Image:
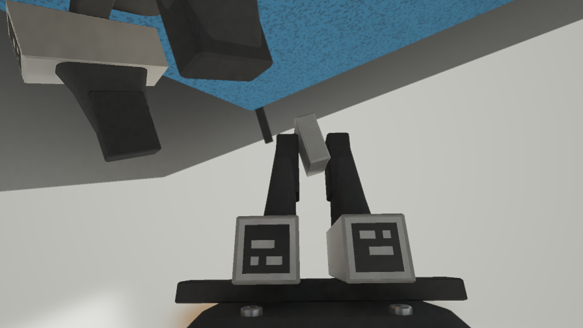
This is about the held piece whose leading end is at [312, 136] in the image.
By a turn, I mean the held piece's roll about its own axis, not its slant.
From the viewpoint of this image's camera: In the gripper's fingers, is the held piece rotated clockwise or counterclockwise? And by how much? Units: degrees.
Counterclockwise, 17°
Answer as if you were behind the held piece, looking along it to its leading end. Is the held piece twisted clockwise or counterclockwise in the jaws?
Clockwise
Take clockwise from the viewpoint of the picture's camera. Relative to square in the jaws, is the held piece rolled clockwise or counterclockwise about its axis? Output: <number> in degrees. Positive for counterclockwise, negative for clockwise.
17
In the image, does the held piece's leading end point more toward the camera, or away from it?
Toward
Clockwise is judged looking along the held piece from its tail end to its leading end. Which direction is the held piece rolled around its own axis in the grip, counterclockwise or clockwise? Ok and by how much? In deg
Clockwise, 17°
